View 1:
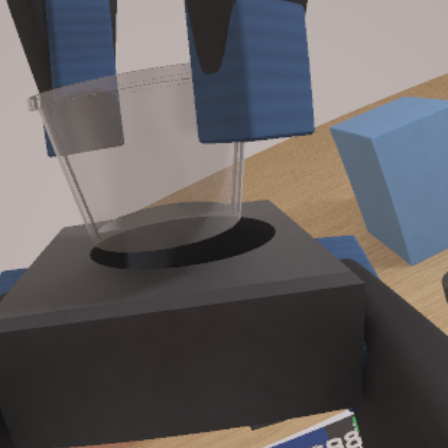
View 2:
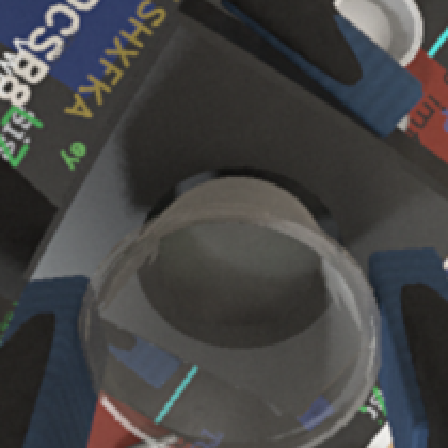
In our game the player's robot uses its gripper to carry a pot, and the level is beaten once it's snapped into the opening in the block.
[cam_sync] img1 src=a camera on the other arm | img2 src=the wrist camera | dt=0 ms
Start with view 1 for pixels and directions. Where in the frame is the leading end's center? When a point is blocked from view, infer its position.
(165, 225)
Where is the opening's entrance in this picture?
(182, 238)
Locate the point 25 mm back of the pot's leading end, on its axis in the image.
(142, 85)
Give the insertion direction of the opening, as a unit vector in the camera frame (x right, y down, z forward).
[0.11, 0.92, 0.37]
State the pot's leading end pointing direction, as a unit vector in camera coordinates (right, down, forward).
[0.14, 0.90, 0.41]
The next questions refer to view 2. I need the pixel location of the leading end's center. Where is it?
(237, 256)
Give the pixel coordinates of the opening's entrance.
(240, 264)
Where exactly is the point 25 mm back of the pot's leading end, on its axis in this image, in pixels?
(229, 345)
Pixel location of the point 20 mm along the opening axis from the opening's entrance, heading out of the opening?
(237, 336)
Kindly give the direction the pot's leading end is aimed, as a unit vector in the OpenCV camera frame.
[0.00, -0.56, 0.83]
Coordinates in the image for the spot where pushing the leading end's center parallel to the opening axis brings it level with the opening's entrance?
(238, 246)
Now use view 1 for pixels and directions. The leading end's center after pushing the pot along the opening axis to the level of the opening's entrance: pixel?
(168, 242)
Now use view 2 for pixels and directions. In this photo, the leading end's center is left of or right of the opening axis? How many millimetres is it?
left, 0.4 mm
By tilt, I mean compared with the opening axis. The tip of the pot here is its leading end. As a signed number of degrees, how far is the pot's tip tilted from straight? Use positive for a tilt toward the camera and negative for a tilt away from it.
-3°
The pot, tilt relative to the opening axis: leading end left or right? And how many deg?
right, 1°
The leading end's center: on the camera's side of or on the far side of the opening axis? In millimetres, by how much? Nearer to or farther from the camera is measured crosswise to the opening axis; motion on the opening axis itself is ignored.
camera's side, 3.2 mm
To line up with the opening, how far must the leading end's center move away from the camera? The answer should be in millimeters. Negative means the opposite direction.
3.2
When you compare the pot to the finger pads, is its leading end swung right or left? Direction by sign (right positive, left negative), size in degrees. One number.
1
